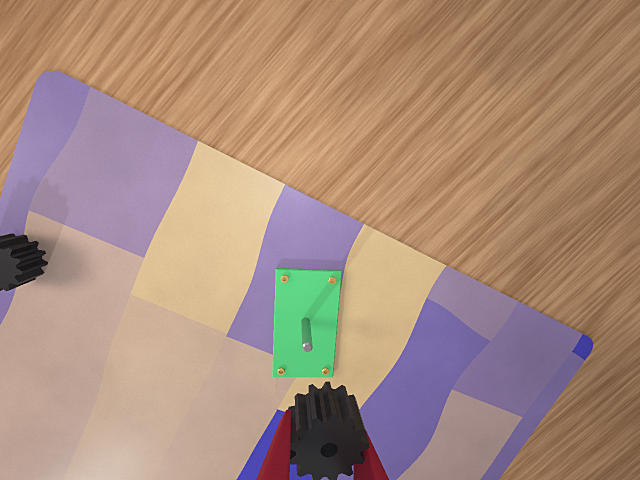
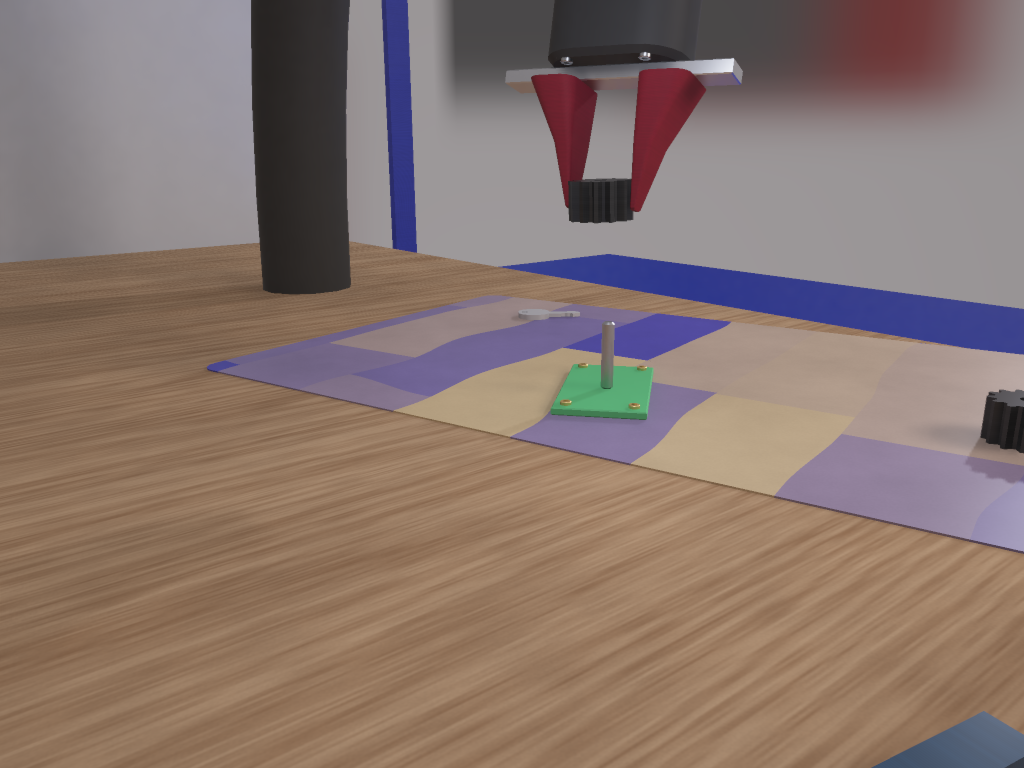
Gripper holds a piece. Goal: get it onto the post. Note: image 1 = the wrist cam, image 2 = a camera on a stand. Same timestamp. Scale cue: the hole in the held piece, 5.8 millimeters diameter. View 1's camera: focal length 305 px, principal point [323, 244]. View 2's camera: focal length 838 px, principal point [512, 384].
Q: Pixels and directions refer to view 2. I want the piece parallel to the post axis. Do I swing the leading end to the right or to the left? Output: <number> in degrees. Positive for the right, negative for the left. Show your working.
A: Leading end at [601, 219]
10 mm back along its center line: [601, 195]
If it were straight, that would be at [601, 195]
The difference has a component of 0.7 px to the left
At about 2.4 px/mm, that's 0.7 / 2.4 = 0.3 mm
Its tail end leans asin(0.3 / 10) = 2° that way, so its leading end points to the right
Answer: -2
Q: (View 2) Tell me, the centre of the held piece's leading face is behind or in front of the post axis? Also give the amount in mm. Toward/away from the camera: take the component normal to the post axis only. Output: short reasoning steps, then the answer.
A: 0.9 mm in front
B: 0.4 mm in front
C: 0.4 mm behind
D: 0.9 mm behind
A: View 2: leading end at [601, 219], post at [608, 321]
View 1: leading end at [323, 412], post at [307, 348]
Let g be the gap along the axis, d the offset away from view 2's camera, and s the offset to the right in view 2
s ≈ -4.1 mm
In view 2 it looks 42.9 mm out along the axis: 0.98 g + 0.2 d = 42.9
In view 1 it looks 24.0 mm out along the axis: 0.53 g + 0.85 d - 0.03 s = 24.0
Solving: g = 43.6 mm, d = 0.9 mm
Answer: D
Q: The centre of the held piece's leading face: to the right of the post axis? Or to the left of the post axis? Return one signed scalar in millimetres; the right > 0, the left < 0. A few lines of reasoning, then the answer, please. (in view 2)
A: Leading end at [601, 219], post at [608, 321]
Gap along the axis ≈ 43.6 mm
Pushed straight on, it lands at [599, 321]
Its miss has a component of 9.4 px to the left
Scale that way ≈ 2.31 px/mm
Offset = 9.4 / 2.31 = 4.1 mm
Answer: -4.1
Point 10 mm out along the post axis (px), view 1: [308, 359]
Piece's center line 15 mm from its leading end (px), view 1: [328, 446]
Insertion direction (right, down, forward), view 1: [-0.09, -0.23, 0.97]
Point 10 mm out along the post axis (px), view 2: [609, 299]
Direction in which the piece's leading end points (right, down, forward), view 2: [0.04, 0.96, 0.28]
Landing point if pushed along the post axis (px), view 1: [315, 349]
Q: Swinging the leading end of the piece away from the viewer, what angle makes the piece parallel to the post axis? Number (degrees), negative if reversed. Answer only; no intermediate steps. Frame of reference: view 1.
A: 0
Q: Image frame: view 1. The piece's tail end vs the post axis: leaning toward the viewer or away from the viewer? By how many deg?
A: 0°
